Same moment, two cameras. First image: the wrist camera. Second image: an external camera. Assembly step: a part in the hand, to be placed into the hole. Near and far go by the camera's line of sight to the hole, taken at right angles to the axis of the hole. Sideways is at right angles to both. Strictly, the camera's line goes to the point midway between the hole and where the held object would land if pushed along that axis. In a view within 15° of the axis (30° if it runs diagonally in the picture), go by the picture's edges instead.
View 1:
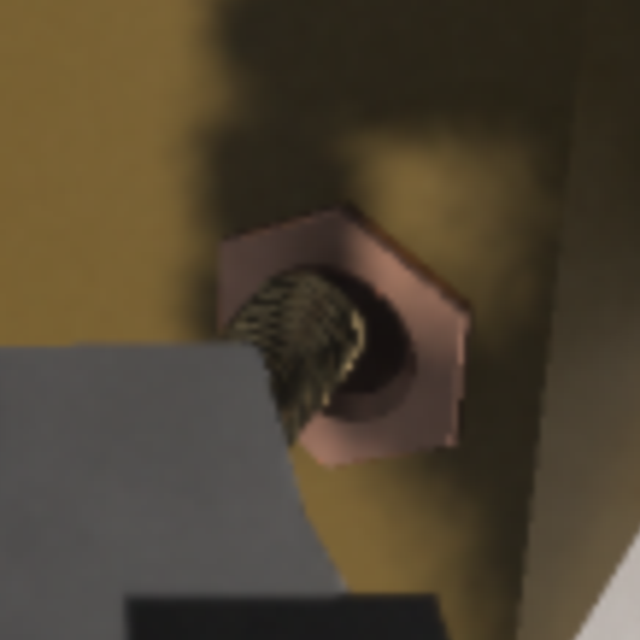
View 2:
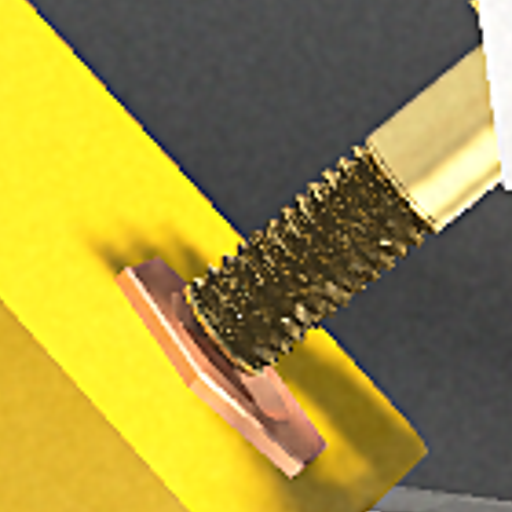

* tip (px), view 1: (308, 321)
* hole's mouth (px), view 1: (333, 343)
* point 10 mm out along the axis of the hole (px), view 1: (287, 391)
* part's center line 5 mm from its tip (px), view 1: (288, 345)
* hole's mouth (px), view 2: (229, 357)
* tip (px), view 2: (219, 333)
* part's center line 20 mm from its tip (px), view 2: (371, 209)
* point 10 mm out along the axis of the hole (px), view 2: (302, 290)
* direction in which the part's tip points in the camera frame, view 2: [-0.75, 0.64, 0.15]
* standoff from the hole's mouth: 0.5 mm
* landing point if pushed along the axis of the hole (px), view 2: (216, 336)
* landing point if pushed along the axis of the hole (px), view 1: (310, 319)

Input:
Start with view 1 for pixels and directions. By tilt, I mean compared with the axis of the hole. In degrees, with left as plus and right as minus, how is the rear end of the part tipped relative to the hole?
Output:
-3°

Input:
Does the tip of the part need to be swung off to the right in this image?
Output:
Yes.

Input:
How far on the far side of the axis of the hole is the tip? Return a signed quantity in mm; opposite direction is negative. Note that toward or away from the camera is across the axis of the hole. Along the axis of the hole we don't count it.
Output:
-0.2

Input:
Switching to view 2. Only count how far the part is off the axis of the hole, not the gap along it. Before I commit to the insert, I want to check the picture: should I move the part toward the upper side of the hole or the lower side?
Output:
Move it toward the lower side in the picture.

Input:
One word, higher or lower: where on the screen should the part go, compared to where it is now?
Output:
lower

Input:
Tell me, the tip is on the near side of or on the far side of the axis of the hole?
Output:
far side

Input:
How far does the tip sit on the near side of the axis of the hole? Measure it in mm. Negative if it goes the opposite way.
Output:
-2.1
